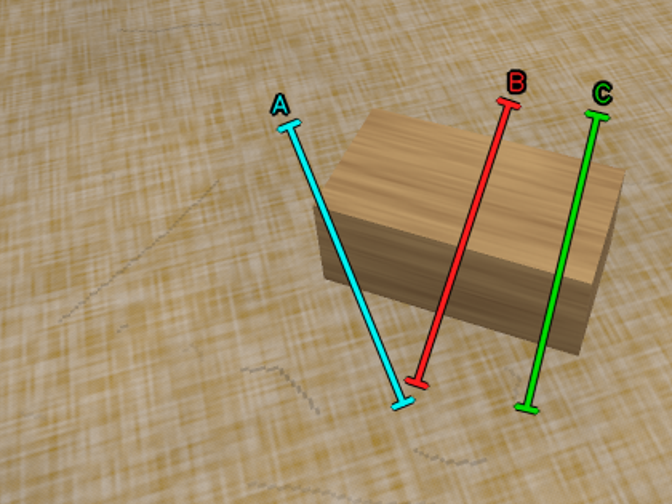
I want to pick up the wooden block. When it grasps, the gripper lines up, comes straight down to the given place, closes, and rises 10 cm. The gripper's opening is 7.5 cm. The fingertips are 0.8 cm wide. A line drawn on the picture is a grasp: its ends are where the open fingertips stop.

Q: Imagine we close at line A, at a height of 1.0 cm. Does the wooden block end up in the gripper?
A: No.
